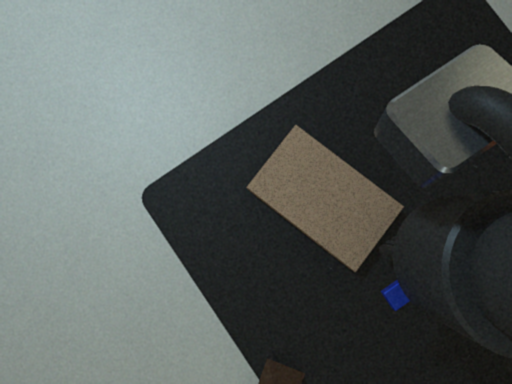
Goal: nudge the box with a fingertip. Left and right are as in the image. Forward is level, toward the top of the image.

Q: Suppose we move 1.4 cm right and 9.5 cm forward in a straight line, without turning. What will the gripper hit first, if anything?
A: Nothing
